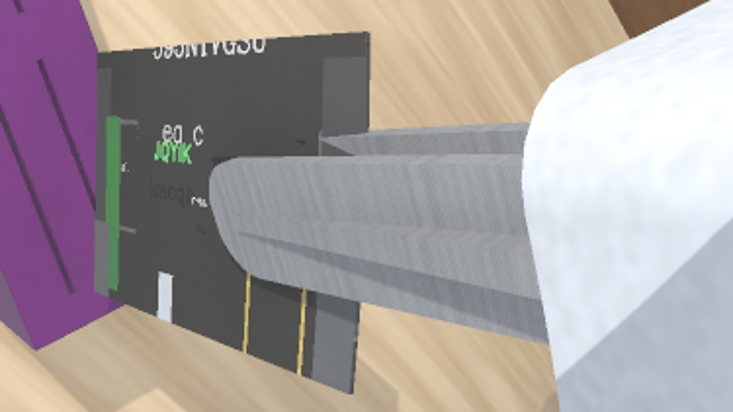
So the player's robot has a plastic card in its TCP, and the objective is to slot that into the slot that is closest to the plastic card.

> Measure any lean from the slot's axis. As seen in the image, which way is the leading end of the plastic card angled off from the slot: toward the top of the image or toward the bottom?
bottom

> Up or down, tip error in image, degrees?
Down 3°

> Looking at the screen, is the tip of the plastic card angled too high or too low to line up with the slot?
Too low

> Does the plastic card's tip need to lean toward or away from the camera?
It needs to lean away from the camera.

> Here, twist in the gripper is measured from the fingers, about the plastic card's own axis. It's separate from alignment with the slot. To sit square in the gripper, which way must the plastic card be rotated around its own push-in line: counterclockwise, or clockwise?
It must be rotated counterclockwise, by 19 degrees.

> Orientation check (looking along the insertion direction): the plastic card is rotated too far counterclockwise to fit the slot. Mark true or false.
False
